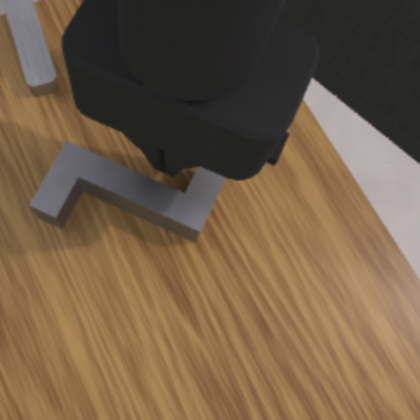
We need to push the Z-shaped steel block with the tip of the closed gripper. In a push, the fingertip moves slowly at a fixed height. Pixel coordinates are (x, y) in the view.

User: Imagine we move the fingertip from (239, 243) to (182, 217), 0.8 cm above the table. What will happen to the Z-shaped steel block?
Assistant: It slides along with almost no turn.

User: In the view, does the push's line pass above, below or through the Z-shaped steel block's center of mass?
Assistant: Through it

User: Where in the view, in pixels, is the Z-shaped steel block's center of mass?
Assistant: (131, 192)
